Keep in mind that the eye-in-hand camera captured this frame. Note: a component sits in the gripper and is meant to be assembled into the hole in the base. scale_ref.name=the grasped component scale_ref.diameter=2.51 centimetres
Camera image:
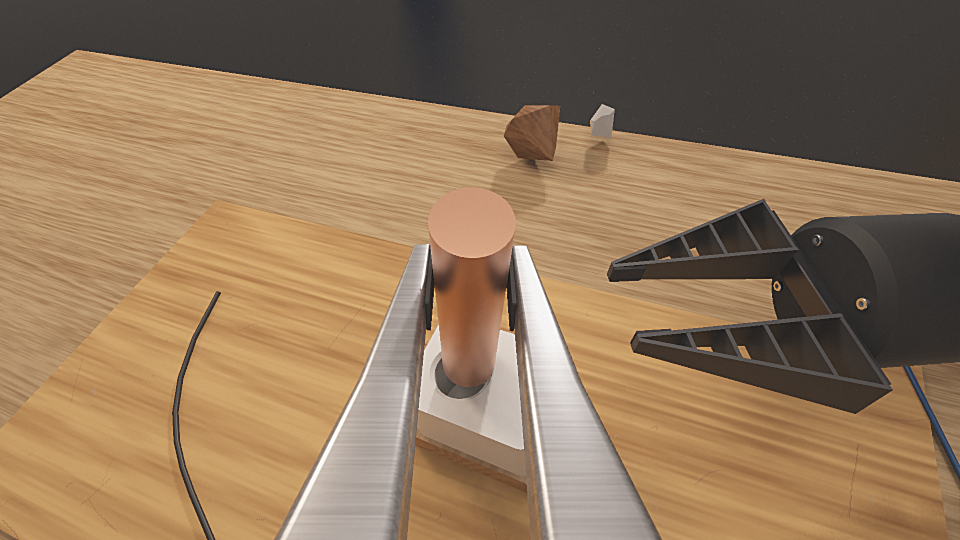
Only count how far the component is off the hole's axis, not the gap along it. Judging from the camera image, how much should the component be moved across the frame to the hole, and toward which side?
4.8 mm toward the left
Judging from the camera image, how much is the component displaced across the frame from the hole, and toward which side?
4.8 mm toward the right
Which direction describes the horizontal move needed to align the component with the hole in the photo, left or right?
Left
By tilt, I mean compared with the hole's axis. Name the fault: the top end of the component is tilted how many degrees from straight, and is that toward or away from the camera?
8.3 degrees toward the camera
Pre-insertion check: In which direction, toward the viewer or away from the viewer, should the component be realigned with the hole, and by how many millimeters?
Toward the viewer, 2.5 mm
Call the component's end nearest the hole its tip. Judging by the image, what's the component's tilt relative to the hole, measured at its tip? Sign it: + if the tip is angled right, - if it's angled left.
-5.1°
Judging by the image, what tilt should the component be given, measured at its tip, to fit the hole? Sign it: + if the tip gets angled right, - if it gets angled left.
5.1°
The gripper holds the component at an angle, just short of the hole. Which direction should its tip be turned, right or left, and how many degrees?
Right, 5.1 degrees
